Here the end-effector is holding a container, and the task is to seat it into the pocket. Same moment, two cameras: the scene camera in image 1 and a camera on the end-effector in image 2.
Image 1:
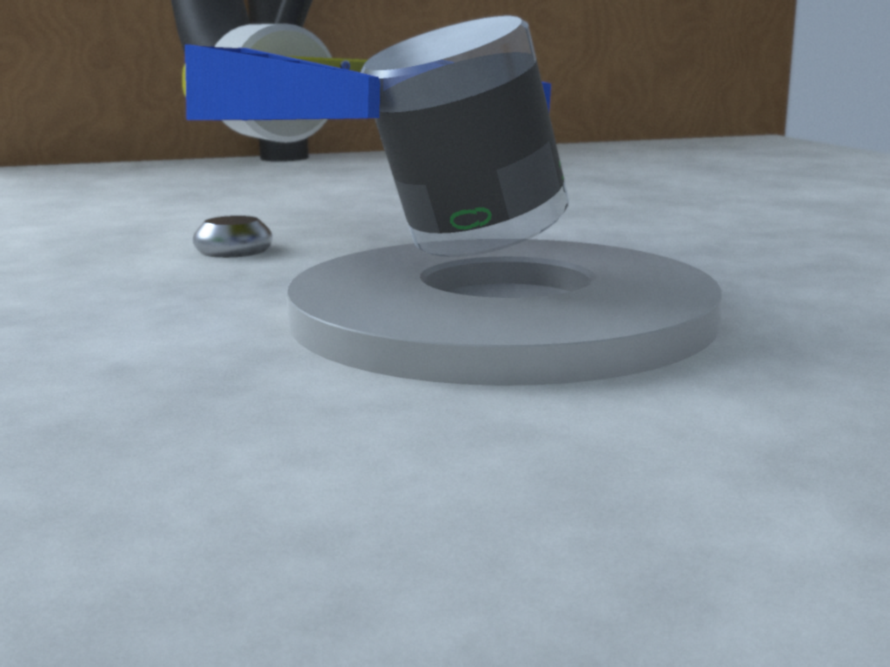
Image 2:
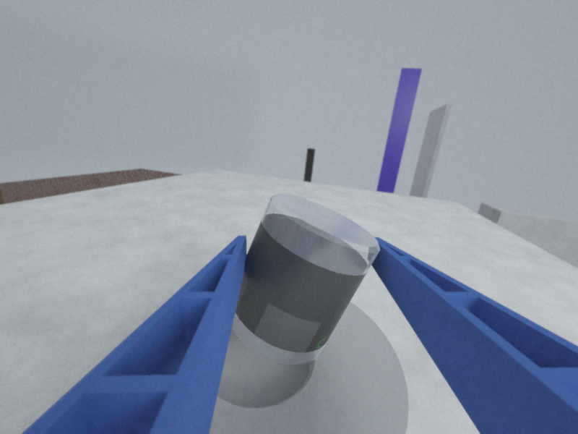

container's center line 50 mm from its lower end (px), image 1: (457, 99)
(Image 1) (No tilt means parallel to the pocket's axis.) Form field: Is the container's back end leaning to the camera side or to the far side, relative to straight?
The back end leans 11° to the camera side.
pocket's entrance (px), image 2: (259, 350)
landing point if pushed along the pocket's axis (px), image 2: (272, 349)
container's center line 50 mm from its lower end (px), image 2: (309, 250)
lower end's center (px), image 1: (491, 223)
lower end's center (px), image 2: (275, 320)
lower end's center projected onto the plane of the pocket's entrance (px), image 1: (491, 278)
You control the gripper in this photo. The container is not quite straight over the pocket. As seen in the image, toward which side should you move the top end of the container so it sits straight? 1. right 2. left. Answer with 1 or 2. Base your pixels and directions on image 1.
1
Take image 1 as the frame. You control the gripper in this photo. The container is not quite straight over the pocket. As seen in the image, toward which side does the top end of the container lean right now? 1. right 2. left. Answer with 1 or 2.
2
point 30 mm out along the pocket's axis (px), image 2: (262, 309)
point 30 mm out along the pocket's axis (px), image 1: (507, 200)
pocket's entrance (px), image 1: (507, 275)
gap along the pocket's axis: 22.1 mm
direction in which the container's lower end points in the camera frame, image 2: [-0.40, 0.88, 0.26]
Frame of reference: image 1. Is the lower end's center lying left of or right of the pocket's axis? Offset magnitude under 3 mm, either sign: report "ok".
left
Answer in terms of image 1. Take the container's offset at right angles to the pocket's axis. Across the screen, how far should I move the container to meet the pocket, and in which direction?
6.4 mm to the right
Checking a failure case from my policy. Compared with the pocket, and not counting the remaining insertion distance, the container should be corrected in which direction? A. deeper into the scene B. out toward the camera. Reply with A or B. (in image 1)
A
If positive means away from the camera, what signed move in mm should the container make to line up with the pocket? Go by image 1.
+5.3 mm
